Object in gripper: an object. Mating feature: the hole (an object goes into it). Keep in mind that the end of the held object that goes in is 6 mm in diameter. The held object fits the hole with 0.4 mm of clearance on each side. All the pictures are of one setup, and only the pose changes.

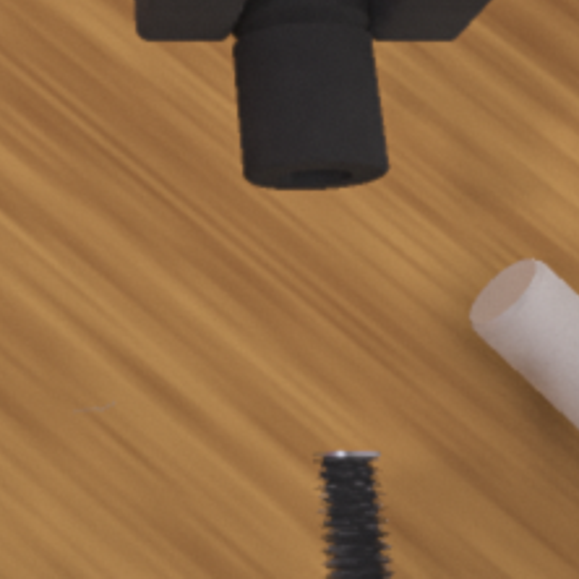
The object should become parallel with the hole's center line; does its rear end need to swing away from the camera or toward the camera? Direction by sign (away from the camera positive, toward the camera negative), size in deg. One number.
0
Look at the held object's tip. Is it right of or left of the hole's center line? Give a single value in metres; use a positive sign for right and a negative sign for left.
0.0000
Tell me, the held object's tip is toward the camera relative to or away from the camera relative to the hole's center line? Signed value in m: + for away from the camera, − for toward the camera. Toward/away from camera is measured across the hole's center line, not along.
0.0000

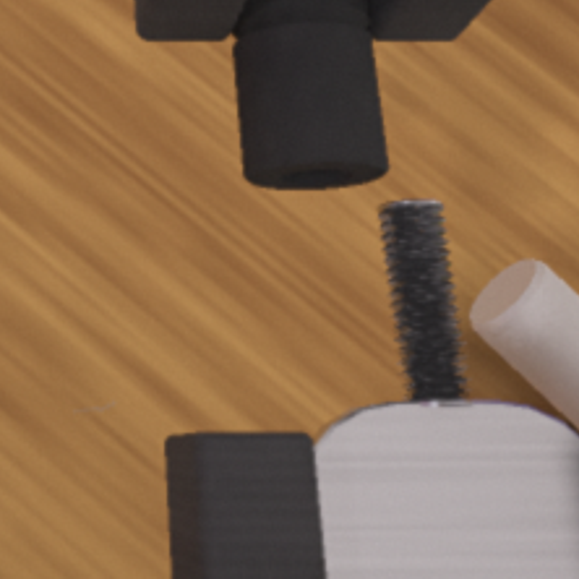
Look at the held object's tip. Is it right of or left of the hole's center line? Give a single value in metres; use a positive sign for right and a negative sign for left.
0.0078

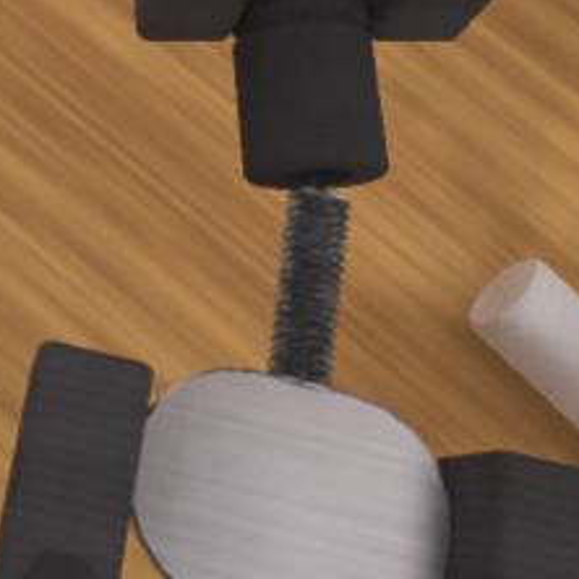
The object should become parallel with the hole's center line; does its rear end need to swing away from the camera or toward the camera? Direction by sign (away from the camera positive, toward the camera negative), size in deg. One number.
6
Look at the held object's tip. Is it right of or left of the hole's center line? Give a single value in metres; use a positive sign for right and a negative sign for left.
0.0001
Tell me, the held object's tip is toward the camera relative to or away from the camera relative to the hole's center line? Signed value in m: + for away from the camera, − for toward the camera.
-0.0003

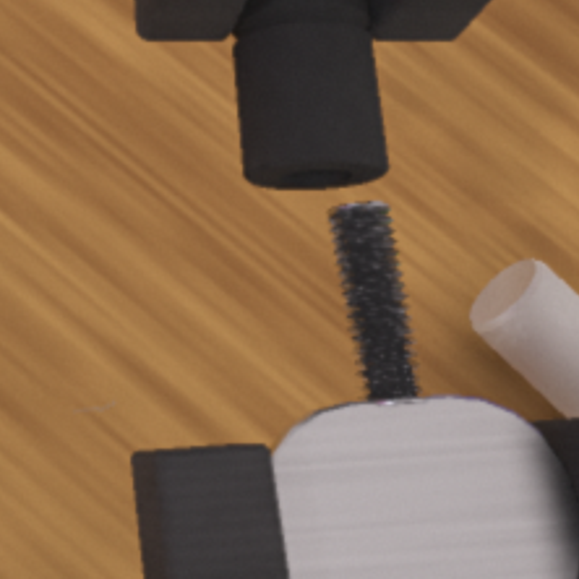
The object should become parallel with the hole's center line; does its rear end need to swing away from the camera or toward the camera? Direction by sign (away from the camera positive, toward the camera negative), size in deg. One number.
-1
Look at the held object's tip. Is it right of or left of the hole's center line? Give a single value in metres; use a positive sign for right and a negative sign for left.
0.0034
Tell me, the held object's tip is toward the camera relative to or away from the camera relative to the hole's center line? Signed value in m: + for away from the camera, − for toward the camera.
0.0011

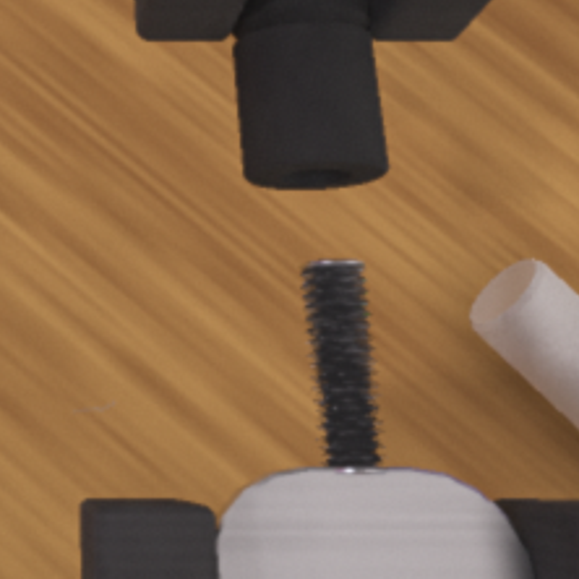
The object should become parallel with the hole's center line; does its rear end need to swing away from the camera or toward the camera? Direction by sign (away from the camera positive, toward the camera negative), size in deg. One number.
0
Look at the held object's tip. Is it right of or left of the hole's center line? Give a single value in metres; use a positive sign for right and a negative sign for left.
0.0005
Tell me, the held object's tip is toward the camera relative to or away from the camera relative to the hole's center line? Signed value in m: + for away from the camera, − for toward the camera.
-0.0018

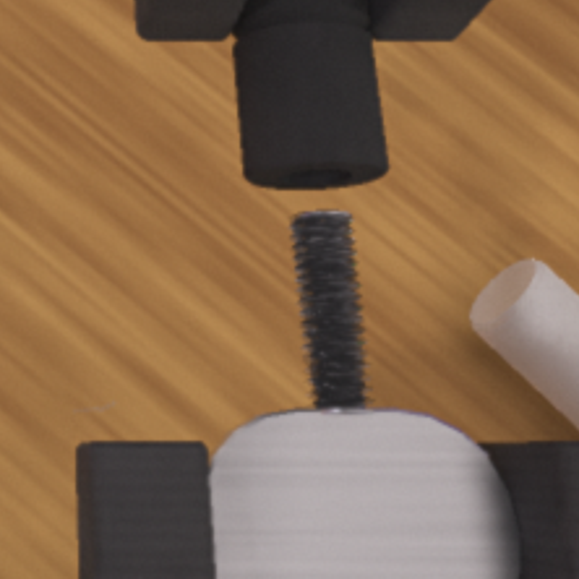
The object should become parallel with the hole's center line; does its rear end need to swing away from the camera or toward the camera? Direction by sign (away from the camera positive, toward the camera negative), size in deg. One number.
0
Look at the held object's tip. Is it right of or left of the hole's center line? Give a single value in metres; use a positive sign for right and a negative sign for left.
0.0000
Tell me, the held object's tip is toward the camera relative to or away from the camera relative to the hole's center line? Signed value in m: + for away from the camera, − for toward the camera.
0.0000

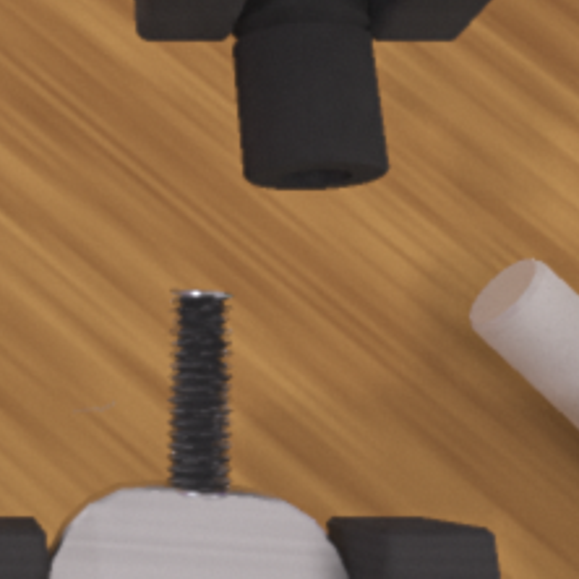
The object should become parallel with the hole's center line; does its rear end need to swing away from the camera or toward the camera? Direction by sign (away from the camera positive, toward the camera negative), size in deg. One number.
-7
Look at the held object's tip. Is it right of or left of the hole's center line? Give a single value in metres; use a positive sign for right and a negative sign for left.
-0.0112

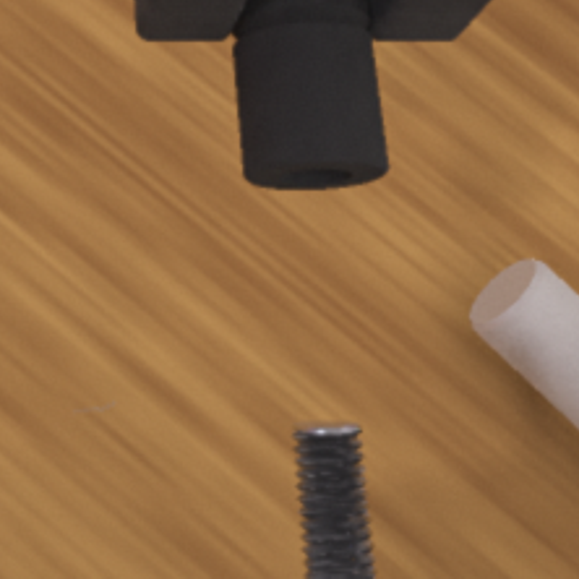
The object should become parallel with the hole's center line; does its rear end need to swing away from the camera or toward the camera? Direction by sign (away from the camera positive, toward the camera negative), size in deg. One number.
-7
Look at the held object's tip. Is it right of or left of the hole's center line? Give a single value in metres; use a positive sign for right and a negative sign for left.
-0.0014
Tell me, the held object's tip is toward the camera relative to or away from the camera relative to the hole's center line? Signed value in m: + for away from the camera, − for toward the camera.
-0.0036
